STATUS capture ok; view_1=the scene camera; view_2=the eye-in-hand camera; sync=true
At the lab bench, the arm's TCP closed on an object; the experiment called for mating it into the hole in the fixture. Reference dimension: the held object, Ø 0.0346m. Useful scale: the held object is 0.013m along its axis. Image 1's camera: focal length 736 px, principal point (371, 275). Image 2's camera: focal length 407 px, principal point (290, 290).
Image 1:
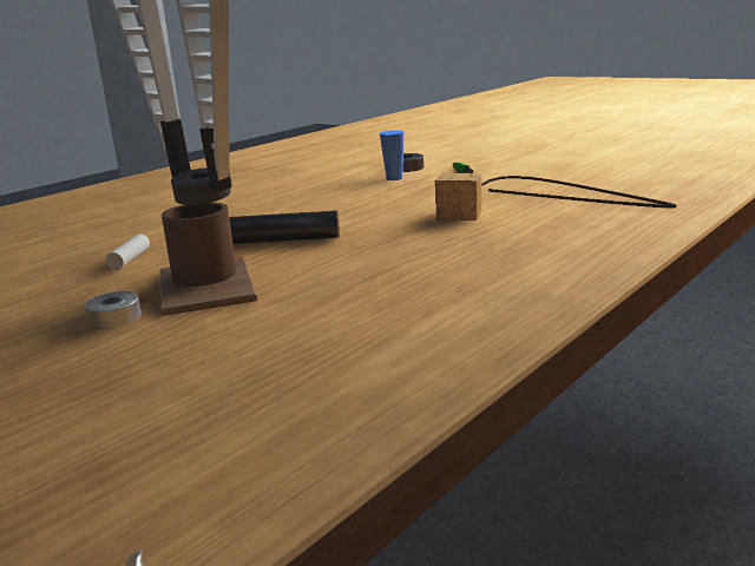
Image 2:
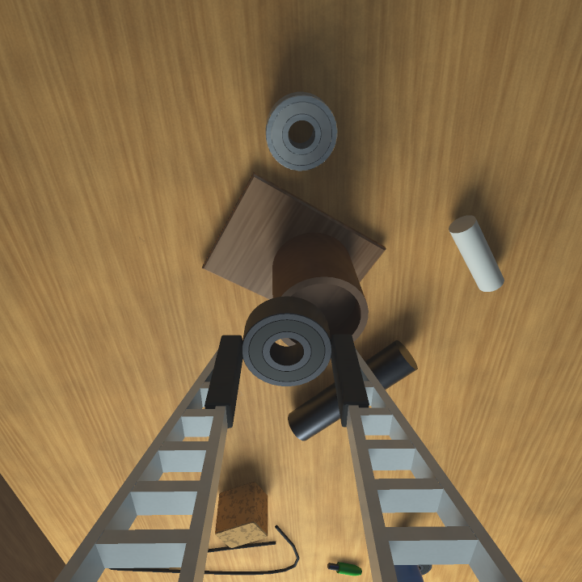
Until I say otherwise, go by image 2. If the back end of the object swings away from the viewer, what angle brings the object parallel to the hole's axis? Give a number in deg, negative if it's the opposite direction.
+4
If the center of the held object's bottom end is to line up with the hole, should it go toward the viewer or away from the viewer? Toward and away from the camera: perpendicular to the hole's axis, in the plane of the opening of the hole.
Away
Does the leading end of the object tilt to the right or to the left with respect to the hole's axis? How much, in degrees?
2 degrees right
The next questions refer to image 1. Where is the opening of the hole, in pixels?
(194, 210)
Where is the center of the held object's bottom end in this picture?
(203, 195)
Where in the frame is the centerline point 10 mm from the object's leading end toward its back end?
(200, 180)
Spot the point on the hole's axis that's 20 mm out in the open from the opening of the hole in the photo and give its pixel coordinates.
(190, 180)
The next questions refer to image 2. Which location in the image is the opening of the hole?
(320, 318)
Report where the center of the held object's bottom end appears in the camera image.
(286, 333)
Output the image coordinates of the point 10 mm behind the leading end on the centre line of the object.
(286, 347)
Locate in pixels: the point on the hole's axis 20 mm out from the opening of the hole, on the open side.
(326, 347)
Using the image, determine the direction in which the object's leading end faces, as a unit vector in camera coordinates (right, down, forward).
[-0.01, -0.47, 0.88]
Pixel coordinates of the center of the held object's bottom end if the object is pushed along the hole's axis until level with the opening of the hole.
(285, 315)
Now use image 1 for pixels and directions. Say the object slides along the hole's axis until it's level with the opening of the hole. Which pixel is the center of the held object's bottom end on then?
(205, 214)
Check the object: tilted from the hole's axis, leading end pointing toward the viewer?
No
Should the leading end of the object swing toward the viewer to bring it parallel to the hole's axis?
Yes
